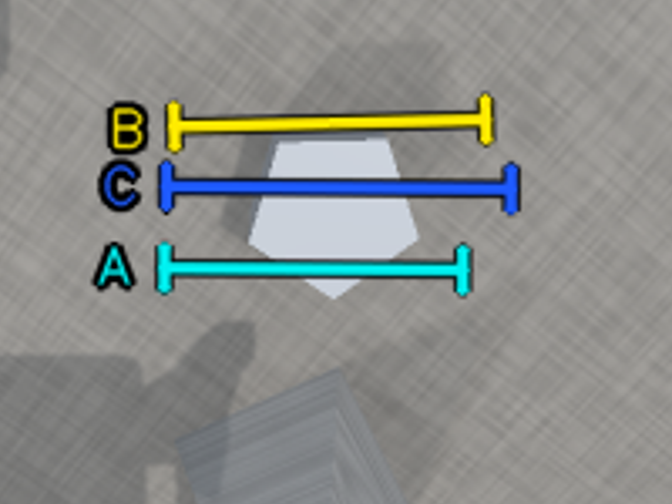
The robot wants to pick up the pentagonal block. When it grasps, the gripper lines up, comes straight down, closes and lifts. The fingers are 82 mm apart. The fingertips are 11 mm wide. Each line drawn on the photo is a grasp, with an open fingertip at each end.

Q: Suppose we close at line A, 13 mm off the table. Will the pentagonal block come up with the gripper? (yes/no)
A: no
